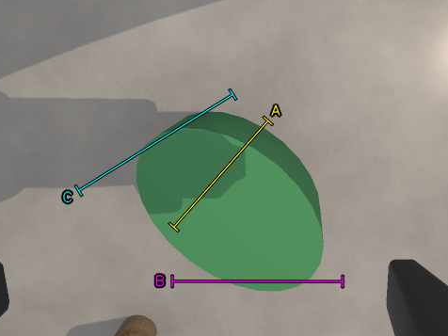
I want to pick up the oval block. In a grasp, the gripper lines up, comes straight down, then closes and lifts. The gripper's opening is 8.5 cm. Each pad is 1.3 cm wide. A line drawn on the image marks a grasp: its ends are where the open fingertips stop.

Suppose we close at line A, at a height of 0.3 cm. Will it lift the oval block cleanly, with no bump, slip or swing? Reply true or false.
true
